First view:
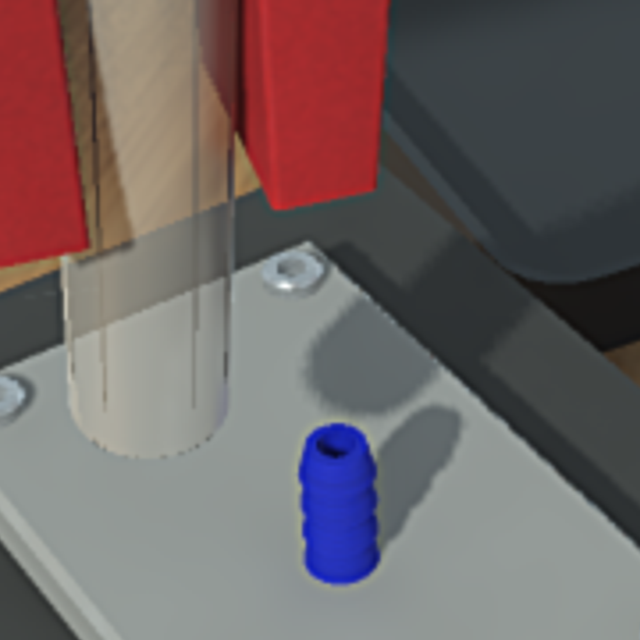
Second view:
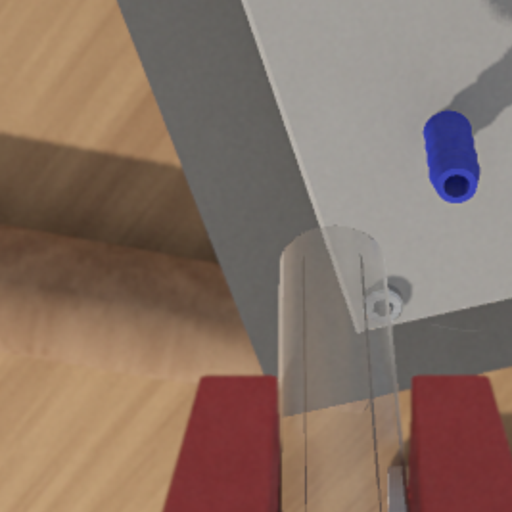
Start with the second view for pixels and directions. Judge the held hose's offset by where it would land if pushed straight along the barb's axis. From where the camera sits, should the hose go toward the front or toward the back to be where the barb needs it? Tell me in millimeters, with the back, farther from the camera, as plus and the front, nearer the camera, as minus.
-2 mm
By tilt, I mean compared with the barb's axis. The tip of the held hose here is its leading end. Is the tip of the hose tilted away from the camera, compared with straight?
No
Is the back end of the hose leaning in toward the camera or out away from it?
away
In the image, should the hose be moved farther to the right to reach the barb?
Yes
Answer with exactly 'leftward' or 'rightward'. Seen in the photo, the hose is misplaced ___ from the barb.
leftward
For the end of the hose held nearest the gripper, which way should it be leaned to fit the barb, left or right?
left
